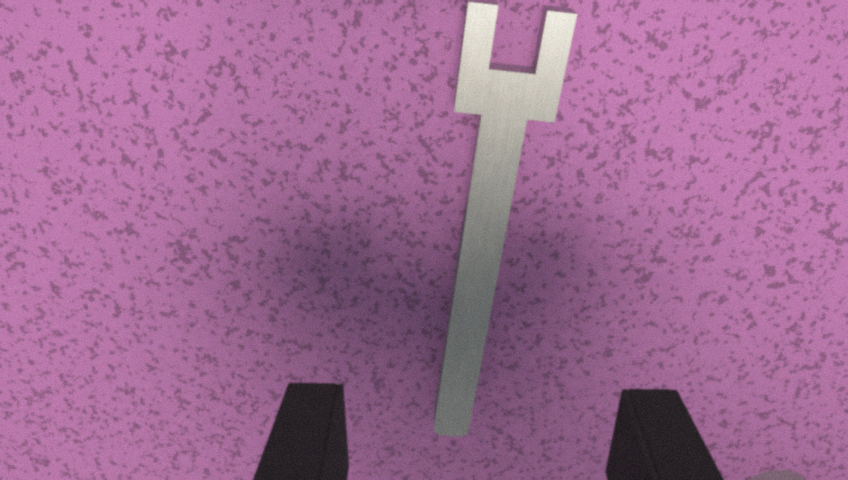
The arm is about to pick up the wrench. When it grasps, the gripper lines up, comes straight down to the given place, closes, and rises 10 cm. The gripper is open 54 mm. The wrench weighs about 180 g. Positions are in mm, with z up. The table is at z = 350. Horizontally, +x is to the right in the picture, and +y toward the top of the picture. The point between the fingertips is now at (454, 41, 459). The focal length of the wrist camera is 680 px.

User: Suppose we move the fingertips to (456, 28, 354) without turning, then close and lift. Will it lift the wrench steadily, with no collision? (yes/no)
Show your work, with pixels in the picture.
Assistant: Open fingertips: (390, 229) and (546, 231)
Their height above the table: 4 mm
Way in: clear.
The fingers overlap it by 5 mm from their tips.
Width at the pads: 14 mm
Once gripped, the pads press on it head-on.
Weight: about 180 g
Center of mass: (482, 235), 1 mm horizontally from the middle of where it's gripped
The pads can hold that.
Answer: yes

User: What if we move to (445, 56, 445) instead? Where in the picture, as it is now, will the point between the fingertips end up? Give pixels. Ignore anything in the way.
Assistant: (435, 326)

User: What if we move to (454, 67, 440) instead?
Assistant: (480, 271)
